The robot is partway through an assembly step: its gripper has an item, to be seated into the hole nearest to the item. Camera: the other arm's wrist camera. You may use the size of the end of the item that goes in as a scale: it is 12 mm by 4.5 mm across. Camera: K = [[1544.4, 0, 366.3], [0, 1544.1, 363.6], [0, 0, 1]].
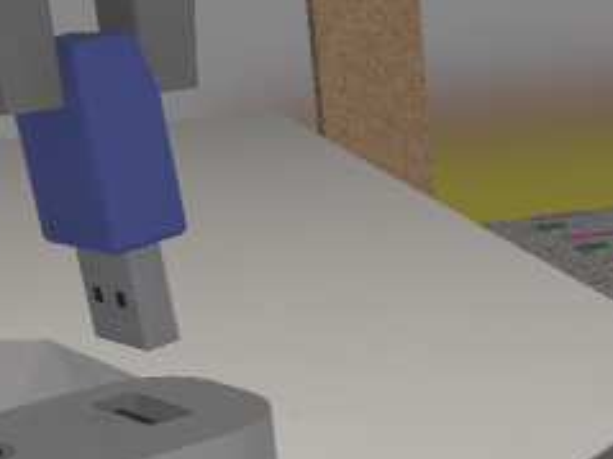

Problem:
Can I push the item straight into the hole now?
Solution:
No. Tilt the item's top 5° right and 2° away from the camera, pivoting on its tip. Move the item 0.5 mm left and 0.5 mm away from the camera. Then slide it straight in.
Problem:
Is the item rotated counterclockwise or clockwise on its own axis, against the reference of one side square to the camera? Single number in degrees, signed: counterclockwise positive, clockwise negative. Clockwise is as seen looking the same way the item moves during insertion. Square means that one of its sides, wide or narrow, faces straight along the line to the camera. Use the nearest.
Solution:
27
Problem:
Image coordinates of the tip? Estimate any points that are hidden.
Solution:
(137, 338)
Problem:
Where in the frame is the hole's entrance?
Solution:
(141, 408)
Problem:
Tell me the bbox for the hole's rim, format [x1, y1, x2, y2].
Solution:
[95, 394, 189, 424]
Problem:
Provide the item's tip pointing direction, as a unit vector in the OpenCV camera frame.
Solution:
[0.16, 0.94, 0.31]
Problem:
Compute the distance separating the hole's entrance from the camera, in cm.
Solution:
18.1 cm
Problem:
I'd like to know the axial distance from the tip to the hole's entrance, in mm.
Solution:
8.5 mm
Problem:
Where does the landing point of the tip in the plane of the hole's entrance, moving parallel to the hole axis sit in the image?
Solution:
(146, 409)
